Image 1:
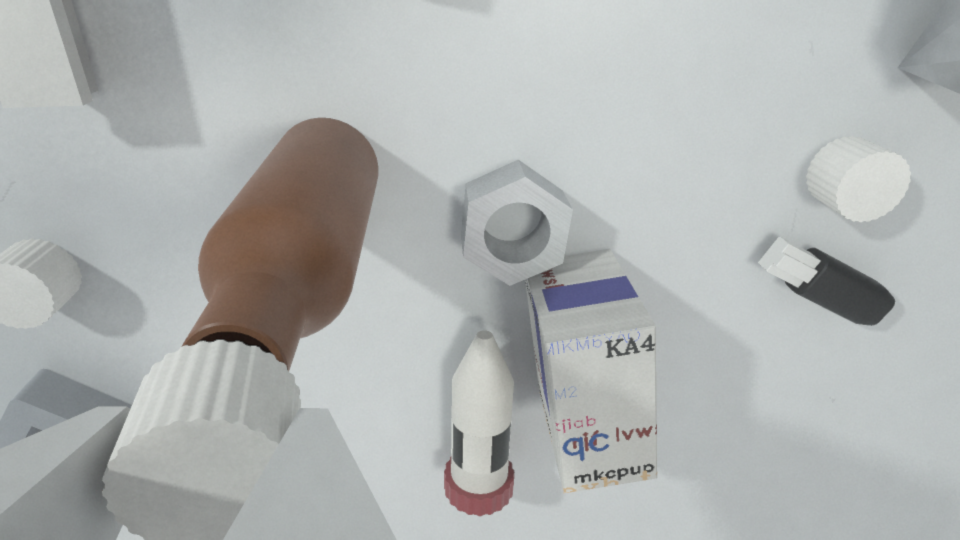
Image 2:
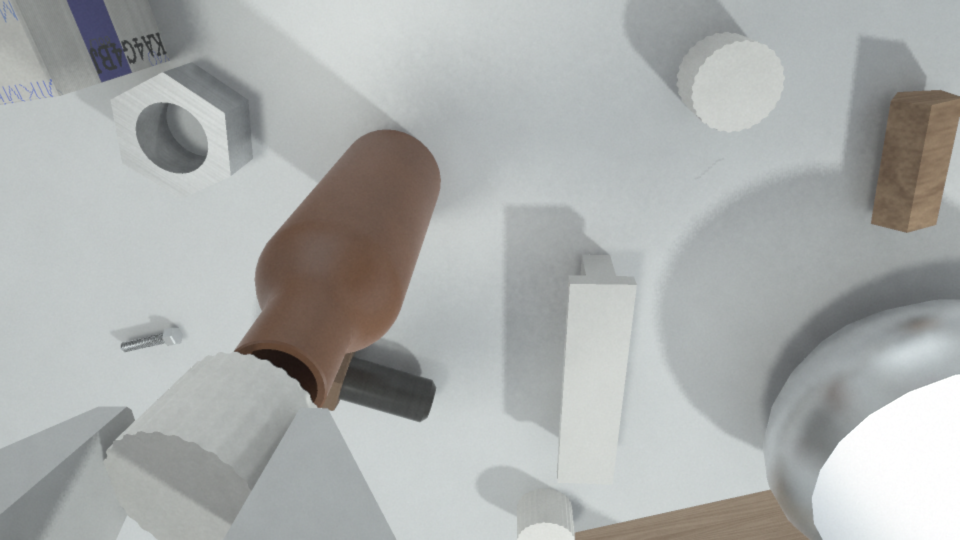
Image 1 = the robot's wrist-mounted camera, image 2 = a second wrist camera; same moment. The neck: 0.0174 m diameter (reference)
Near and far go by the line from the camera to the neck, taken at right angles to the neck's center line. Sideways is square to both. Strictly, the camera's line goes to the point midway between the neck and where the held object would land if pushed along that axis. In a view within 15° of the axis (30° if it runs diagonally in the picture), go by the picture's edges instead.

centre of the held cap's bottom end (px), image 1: [222, 403]
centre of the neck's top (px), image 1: [233, 367]
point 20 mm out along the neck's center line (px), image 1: [191, 456]
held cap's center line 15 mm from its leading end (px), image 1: [206, 476]
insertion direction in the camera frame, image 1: [-0.07, -0.47, 0.88]
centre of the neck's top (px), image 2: [275, 383]
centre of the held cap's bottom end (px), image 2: [253, 413]
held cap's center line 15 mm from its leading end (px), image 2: [193, 487]
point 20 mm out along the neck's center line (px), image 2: [224, 474]
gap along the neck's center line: 8.2 mm
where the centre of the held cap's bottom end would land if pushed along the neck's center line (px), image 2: [272, 380]
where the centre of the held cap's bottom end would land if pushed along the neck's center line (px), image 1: [237, 370]
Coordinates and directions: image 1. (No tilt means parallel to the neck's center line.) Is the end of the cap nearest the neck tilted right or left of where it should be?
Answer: left
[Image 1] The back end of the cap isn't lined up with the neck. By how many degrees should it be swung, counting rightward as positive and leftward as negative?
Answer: -8°
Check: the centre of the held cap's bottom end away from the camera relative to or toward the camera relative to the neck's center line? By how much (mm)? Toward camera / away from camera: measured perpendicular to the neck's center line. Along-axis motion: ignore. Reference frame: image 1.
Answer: away, 0.3 mm
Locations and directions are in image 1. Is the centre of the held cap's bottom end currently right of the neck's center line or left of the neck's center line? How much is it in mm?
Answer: right, 0.8 mm
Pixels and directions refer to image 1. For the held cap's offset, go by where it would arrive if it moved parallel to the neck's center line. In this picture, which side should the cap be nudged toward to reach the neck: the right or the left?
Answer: It should be nudged toward the left.
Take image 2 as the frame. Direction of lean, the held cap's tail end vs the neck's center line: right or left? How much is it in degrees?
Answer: left, 8°
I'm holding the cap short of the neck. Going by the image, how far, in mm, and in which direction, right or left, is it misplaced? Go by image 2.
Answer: 0.8 mm, left
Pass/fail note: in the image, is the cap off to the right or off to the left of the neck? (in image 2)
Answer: Off to the left
